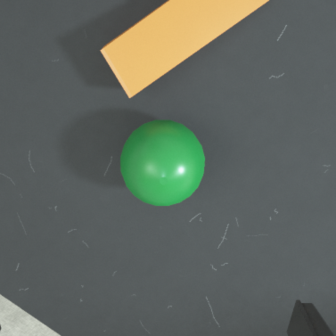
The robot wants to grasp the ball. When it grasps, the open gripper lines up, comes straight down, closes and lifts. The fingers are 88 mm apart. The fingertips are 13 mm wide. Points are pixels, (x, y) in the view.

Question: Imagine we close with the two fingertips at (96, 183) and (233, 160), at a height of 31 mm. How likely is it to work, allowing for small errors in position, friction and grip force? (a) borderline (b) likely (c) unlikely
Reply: b
